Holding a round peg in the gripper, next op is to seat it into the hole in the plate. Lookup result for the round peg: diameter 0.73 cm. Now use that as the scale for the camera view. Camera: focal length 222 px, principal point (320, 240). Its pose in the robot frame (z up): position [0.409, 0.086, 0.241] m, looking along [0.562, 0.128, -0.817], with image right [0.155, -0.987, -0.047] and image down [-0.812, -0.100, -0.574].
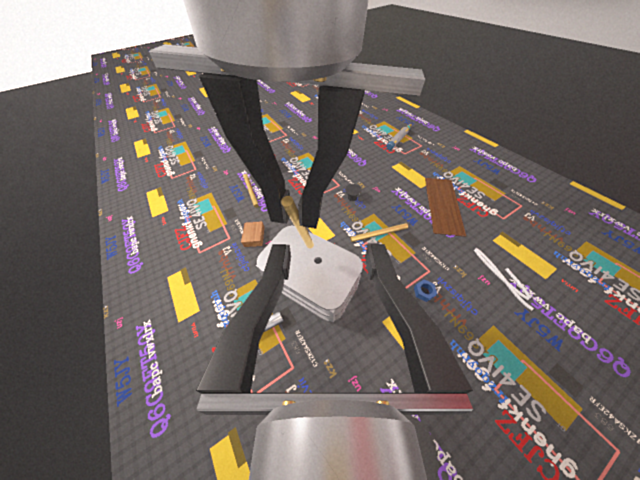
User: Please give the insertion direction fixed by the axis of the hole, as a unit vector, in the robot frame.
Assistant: [0.00, 0.00, -1.00]
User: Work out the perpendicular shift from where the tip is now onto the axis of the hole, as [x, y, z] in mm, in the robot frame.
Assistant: [0.9, -5.8, 0.0]
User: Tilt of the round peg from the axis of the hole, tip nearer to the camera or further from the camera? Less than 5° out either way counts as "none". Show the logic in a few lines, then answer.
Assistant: Tip at (310, 244)
50 mm back along its center line: (297, 221)
If it were straight, that would be at (304, 207)
The difference has a component of 11.4 px nearer to the camera
At about 1.02 px/mm, that's 11.4 / 1.02 = 11.2 mm
Its top leans asin(11.2 / 50) = 13° that way, so its tip points further from the camera
=> Further
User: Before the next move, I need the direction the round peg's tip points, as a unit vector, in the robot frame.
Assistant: [0.25, -0.05, -0.97]
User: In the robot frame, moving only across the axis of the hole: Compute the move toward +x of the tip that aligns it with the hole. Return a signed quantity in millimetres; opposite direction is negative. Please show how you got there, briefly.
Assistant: Move to the right ≈ 5.9 mm, along [0.28, -0.96, 0.00]
Move further from the camera ≈ -0.8 mm, along [0.96, 0.28, 0.00]
x: 5.9 × 0.28 + -0.8 × 0.96 = 0.9 mm
=> 0.9
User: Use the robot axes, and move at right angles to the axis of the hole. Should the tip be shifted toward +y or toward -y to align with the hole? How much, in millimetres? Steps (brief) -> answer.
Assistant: Move to the right ≈ 5.9 mm, along [0.28, -0.96, 0.00]
Move further from the camera ≈ -0.8 mm, along [0.96, 0.28, 0.00]
y: 5.9 × -0.96 + -0.8 × 0.28 = -5.9 mm
=> 5.9 mm -y
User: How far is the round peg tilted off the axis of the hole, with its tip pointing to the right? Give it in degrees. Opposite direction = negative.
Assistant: 7
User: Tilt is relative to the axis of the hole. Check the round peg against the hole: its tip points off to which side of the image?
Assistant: Right
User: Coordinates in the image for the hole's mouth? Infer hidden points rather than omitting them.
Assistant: (318, 260)
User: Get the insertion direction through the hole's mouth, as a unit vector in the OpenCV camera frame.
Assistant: [0.05, 0.57, 0.82]
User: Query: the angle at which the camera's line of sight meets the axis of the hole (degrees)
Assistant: 30
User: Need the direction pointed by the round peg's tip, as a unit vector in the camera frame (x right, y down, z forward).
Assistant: [0.14, 0.36, 0.92]
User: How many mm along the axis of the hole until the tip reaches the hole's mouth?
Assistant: 28.7 mm
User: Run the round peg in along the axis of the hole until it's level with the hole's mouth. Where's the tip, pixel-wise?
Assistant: (312, 260)
